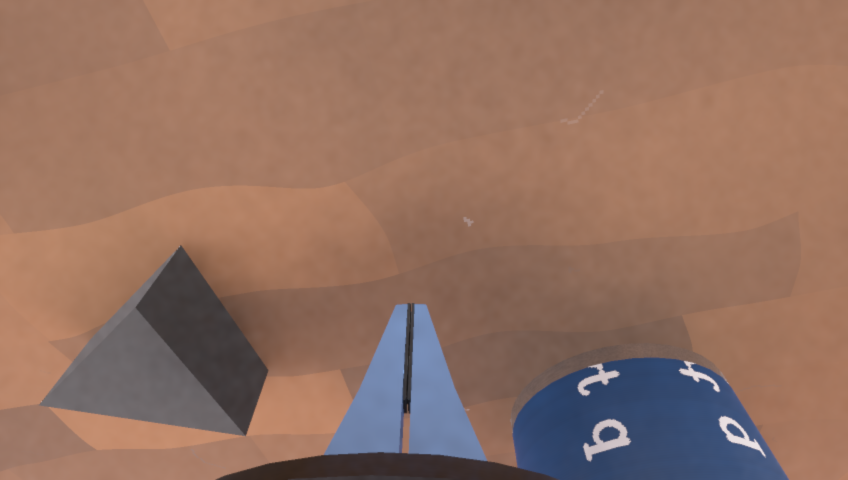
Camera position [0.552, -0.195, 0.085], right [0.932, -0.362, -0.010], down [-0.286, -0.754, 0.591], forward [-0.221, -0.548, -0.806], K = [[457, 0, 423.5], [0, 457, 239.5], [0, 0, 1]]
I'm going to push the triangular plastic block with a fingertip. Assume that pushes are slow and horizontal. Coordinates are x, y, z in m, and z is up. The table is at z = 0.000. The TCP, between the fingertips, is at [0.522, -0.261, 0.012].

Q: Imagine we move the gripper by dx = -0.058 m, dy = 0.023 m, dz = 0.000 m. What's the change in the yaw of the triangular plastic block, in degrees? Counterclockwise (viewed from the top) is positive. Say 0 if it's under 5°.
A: 32

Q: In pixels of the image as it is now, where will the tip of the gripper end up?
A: [131, 305]

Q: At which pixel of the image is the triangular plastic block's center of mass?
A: [163, 353]

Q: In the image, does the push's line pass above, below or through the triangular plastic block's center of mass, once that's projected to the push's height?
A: Above it
